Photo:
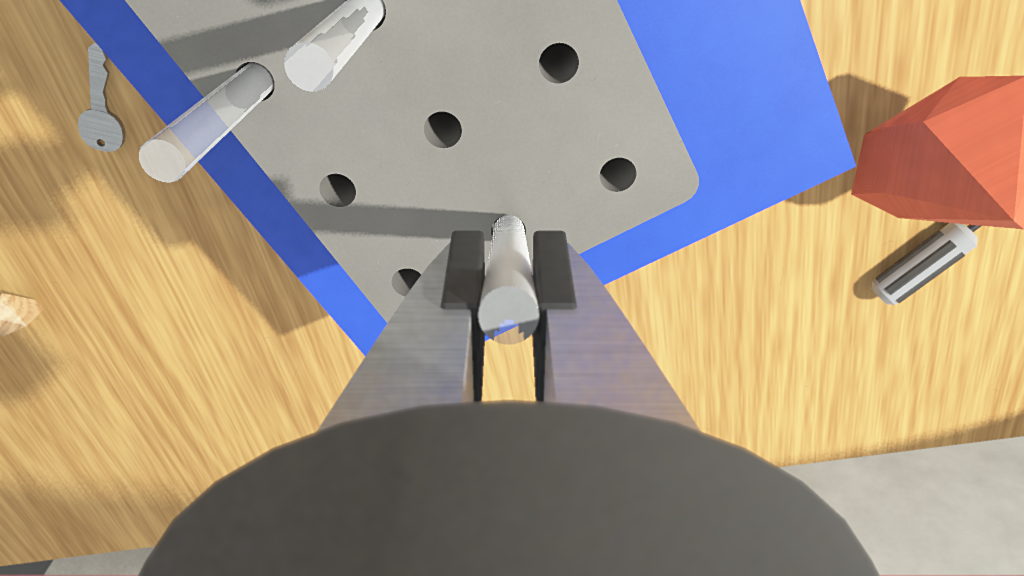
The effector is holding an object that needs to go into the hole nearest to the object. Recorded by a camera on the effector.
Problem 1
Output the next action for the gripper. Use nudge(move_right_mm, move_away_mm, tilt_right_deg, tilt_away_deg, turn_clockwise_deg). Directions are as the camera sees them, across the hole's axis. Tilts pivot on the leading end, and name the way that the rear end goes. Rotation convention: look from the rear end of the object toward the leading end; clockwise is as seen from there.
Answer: nudge(-0.2, 1.9, 0, 20, 0)
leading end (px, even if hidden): [509, 229]
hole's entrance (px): [508, 231]
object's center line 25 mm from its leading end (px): [508, 242]
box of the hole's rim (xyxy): [491, 215, 525, 246]
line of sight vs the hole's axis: 27.2°
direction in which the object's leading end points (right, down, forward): [0.00, -0.19, 0.98]
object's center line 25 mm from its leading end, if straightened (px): [509, 276]
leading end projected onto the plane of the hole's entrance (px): [509, 225]
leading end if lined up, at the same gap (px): [508, 235]
